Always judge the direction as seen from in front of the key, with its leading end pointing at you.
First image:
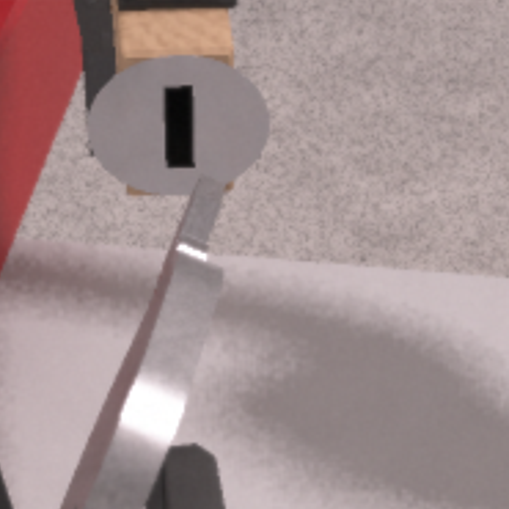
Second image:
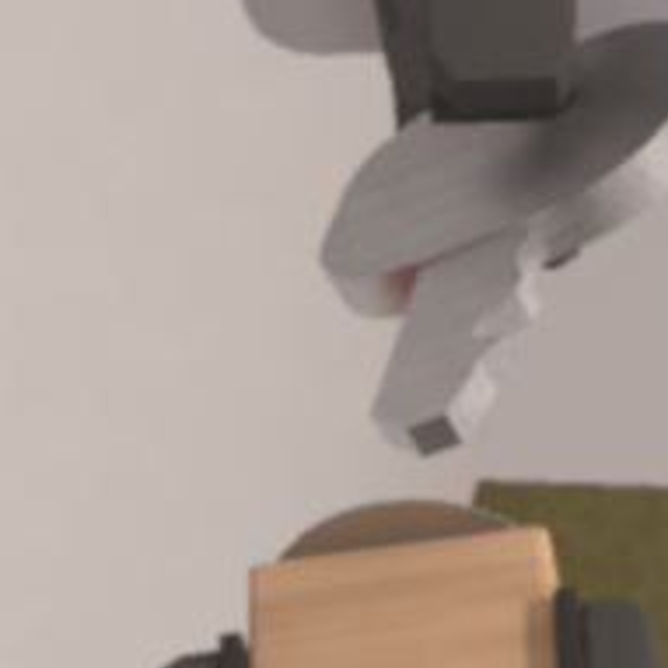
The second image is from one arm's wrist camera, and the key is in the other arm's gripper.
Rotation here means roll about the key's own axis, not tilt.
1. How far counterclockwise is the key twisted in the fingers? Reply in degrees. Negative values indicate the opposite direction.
29
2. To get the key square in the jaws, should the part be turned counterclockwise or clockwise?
Clockwise
